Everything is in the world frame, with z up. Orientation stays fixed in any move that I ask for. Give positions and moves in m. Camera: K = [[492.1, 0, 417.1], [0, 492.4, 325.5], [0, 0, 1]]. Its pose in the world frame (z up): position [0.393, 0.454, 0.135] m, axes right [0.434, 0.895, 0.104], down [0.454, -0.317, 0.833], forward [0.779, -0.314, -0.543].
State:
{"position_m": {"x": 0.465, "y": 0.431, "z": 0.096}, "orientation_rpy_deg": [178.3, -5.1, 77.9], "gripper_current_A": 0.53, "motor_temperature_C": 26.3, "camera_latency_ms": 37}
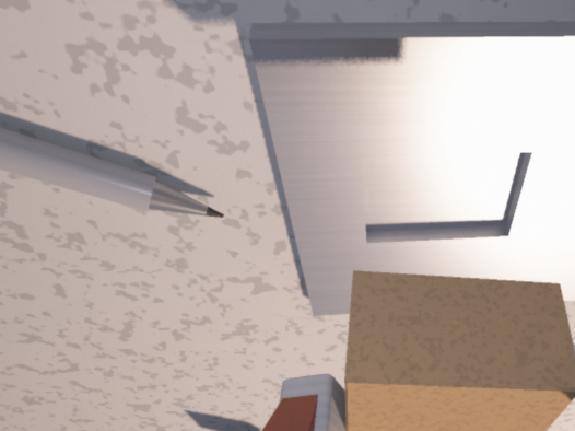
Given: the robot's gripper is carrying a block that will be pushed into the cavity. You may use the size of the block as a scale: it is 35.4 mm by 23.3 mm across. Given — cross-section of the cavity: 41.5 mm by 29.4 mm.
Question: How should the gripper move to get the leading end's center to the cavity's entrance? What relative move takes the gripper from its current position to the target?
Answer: {"x": 0.015, "y": -0.001, "z": -0.046}
